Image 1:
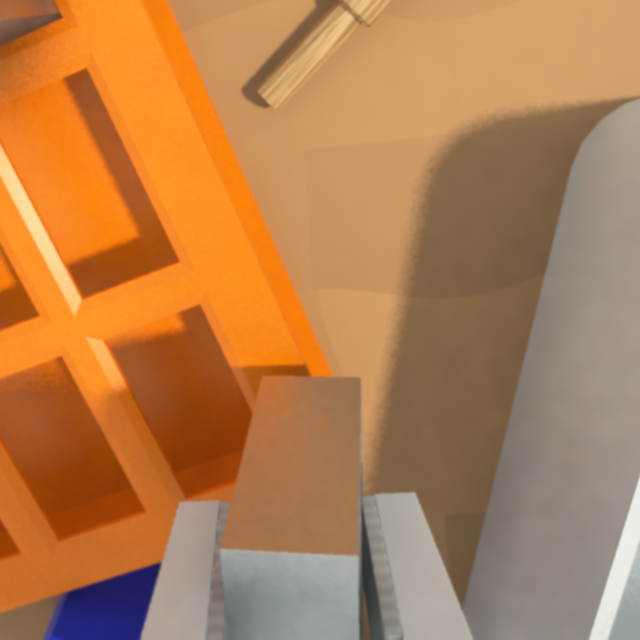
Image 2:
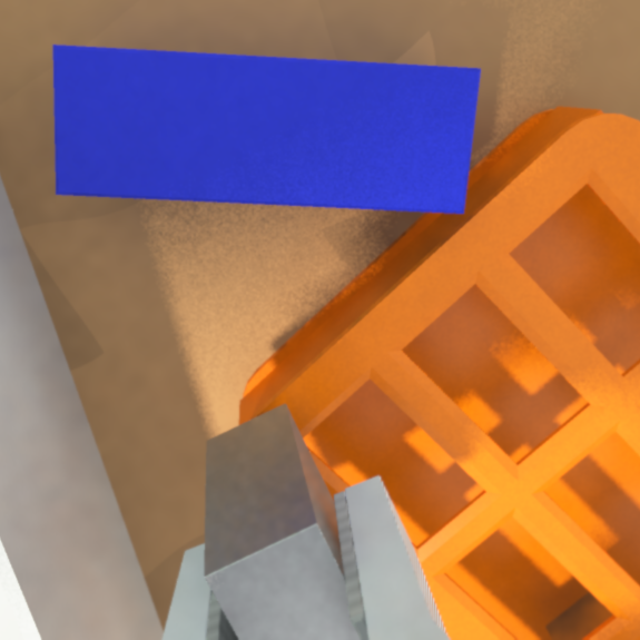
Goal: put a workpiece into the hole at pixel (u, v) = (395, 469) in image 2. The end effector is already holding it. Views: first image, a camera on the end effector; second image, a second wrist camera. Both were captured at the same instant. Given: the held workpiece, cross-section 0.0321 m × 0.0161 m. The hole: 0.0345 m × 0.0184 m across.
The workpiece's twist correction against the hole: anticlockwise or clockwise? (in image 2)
The twist correction is anticlockwise.

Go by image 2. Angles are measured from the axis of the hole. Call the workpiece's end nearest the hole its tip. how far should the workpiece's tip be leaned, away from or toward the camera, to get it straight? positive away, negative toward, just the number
-2.5°

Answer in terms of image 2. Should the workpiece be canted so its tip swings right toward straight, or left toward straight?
Right

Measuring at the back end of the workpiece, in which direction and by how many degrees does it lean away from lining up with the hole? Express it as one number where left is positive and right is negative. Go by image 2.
-3.9°

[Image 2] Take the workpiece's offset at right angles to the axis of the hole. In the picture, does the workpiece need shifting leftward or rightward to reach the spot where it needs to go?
It needs shifting rightward.
